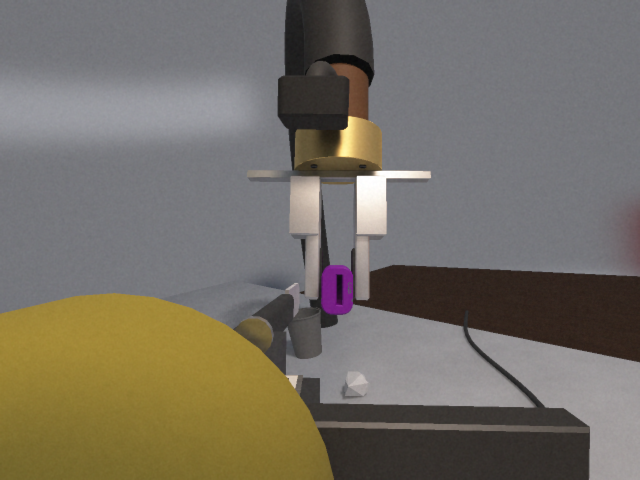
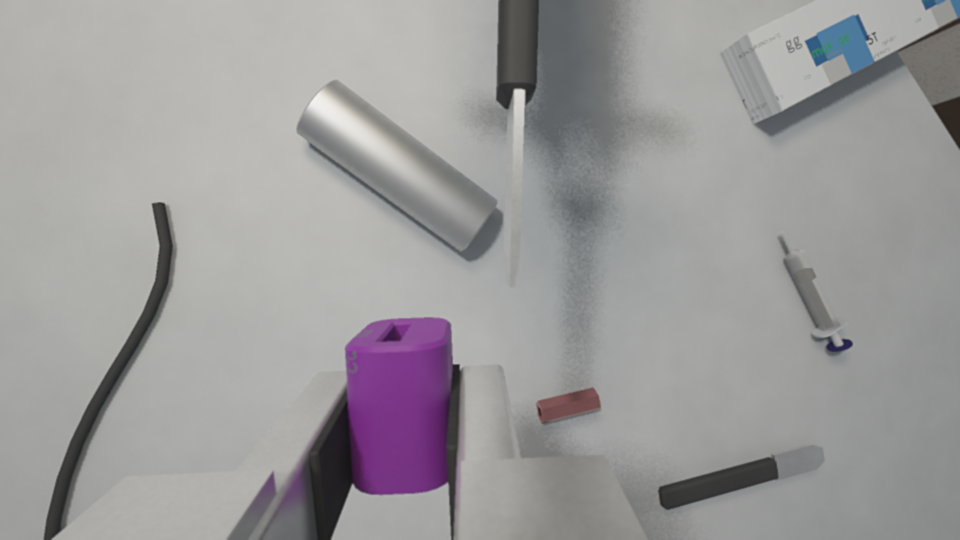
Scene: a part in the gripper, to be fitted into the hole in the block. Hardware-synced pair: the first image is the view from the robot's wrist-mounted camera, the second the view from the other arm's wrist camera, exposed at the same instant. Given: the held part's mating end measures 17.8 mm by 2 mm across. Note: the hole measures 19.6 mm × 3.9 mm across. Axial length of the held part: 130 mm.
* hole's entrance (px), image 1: (339, 290)
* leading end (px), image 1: (298, 295)
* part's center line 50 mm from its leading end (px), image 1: (283, 310)
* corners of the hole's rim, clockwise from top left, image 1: (336, 275), (342, 275), (342, 305), (336, 305)
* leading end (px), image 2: (510, 285)
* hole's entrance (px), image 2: (396, 330)
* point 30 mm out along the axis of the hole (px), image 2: (389, 193)
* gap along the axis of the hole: 9 mm
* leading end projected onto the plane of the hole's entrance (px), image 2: (511, 323)
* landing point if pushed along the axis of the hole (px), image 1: (300, 293)
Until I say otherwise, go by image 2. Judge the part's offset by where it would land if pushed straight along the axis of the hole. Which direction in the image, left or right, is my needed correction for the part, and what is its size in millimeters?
Left, 26 mm
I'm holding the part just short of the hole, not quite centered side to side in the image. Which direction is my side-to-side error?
Rightward.
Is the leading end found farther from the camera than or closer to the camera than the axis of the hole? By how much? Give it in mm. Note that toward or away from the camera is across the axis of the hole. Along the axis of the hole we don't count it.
farther, 2 mm
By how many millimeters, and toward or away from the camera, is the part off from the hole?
2 mm away from the camera.
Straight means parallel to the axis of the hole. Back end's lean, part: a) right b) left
a
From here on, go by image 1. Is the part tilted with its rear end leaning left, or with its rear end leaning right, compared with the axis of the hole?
left
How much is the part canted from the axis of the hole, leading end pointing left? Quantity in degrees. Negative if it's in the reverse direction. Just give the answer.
-3
